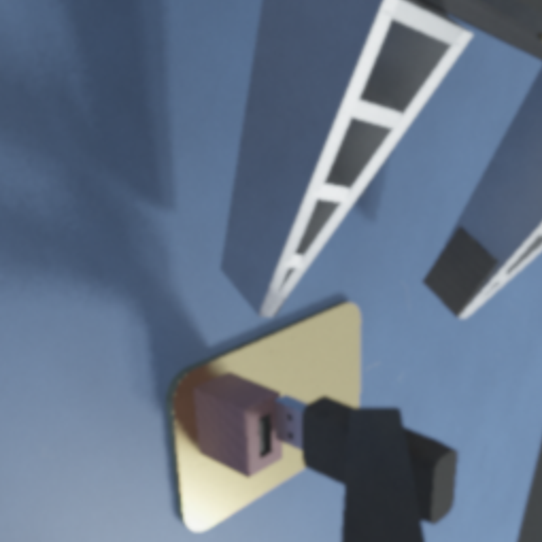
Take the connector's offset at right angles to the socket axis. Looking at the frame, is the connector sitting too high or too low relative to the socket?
Too high
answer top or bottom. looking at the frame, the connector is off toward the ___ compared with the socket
top
